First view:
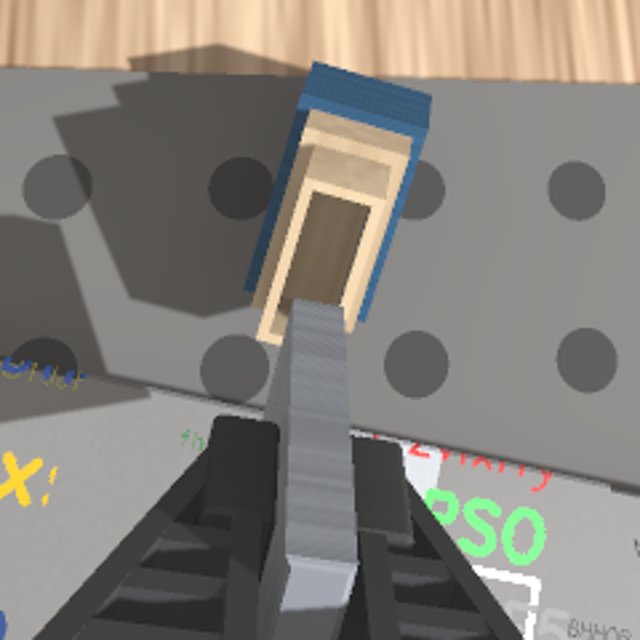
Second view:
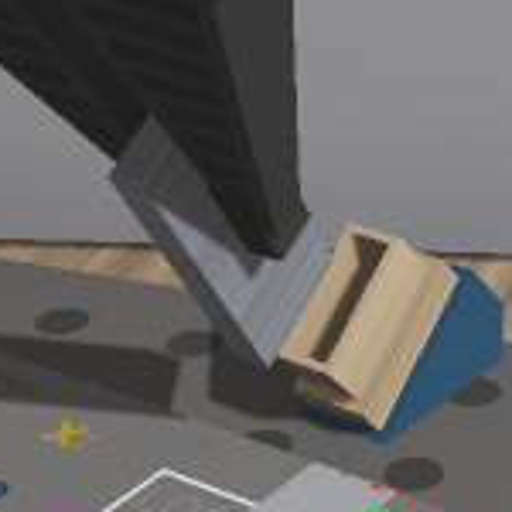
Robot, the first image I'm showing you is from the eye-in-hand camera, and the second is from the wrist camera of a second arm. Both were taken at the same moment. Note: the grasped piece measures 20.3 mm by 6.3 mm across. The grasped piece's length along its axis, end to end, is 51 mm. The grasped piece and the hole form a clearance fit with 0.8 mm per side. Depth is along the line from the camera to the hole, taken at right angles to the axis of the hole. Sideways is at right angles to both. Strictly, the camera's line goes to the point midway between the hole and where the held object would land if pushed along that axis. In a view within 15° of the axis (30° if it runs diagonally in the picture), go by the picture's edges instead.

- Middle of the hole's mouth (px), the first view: x=319, y=270
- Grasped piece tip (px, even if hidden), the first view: x=299, y=374
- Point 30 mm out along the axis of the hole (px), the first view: x=286, y=407
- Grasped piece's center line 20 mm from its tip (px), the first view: x=297, y=464
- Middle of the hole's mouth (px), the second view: x=339, y=296
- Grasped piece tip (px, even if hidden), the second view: x=286, y=309
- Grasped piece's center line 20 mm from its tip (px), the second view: x=242, y=241
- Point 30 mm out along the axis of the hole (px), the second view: x=250, y=211
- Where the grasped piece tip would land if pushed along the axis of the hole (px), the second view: x=321, y=341
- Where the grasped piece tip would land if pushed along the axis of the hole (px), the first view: x=311, y=322

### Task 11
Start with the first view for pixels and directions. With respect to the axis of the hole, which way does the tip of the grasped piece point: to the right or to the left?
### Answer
Left

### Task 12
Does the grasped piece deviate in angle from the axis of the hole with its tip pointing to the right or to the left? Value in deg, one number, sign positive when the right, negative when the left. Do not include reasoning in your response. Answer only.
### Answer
-5.9

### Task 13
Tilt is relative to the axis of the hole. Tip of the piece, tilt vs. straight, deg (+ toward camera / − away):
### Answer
-6.8°

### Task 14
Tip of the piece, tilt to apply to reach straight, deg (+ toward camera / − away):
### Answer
6.8°

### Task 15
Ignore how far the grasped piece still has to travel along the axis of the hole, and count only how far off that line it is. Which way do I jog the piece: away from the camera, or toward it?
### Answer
toward

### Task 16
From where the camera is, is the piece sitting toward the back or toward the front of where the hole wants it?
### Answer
back

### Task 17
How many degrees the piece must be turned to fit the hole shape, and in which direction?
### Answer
2.1° clockwise

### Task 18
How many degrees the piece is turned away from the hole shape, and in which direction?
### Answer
2.1° counterclockwise

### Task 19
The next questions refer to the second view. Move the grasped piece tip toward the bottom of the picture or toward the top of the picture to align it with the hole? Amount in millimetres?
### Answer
7 mm up

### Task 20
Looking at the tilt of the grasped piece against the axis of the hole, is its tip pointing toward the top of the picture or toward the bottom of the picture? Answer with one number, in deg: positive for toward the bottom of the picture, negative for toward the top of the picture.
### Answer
8.5
